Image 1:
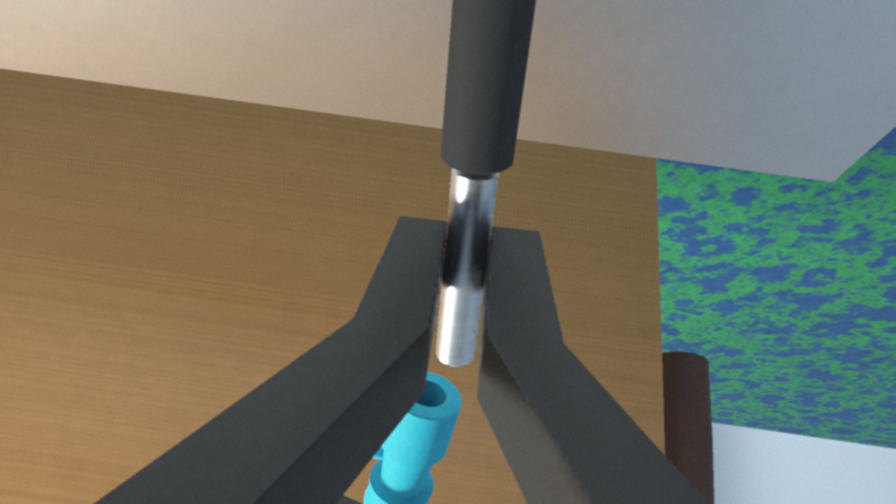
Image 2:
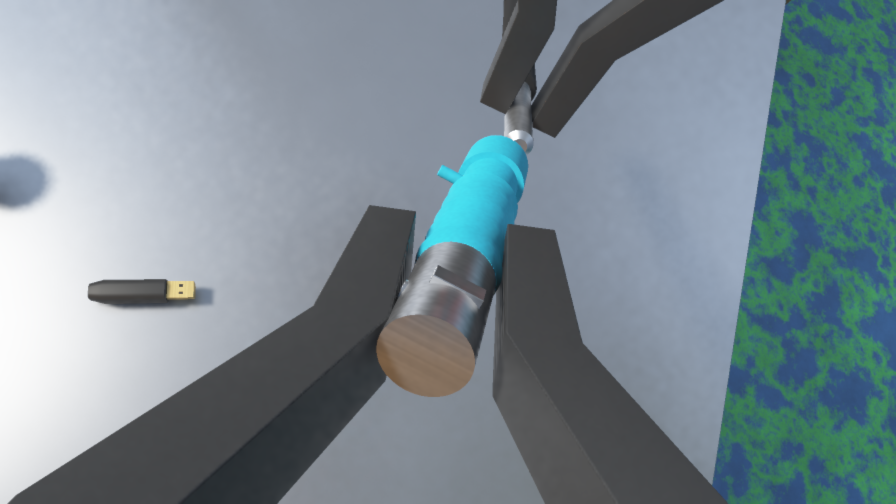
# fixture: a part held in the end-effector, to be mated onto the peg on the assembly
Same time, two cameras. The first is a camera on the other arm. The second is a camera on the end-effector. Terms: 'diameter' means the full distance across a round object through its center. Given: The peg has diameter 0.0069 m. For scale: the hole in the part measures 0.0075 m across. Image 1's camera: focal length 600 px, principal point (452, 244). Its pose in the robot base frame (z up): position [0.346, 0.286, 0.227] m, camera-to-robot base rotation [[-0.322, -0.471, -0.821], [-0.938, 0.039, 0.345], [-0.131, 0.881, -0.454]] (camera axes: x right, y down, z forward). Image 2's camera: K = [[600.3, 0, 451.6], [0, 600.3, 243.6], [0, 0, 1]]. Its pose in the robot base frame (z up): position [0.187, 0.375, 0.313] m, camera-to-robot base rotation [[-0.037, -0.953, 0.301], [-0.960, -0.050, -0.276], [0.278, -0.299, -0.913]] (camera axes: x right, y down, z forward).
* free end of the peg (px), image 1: (454, 359)
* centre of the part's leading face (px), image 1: (427, 393)
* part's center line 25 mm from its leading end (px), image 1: (400, 487)
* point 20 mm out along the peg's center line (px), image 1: (445, 440)
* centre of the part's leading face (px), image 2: (497, 165)
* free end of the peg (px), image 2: (518, 146)
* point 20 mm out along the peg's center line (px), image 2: (519, 189)
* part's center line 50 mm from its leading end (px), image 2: (454, 278)
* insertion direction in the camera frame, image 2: [0.08, -0.57, 0.82]
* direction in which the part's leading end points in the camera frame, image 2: [0.19, -0.44, 0.88]
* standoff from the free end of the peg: 10 mm
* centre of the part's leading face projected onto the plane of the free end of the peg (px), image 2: (498, 145)
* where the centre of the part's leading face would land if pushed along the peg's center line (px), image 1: (430, 350)

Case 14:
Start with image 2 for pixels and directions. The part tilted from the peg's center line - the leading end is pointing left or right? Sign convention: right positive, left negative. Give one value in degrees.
6

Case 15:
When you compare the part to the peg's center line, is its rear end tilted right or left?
left

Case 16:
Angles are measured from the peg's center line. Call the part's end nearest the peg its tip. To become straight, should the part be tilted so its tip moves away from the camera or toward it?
It should be tilted so its tip moves toward the camera.

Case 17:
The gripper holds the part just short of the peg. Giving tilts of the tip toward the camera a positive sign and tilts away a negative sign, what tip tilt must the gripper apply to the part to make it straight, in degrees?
+8°

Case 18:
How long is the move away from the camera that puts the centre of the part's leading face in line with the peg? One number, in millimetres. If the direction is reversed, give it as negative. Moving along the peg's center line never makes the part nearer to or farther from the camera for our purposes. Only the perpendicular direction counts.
0

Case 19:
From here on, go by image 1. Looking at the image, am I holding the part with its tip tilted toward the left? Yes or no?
No

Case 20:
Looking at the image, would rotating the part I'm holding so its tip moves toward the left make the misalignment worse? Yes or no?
No

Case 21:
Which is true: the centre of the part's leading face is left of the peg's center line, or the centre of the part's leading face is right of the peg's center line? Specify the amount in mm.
left, 4 mm

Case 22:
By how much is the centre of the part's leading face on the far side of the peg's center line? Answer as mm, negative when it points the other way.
2

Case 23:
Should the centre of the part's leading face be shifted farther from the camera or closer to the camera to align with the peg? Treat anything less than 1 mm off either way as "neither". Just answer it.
closer
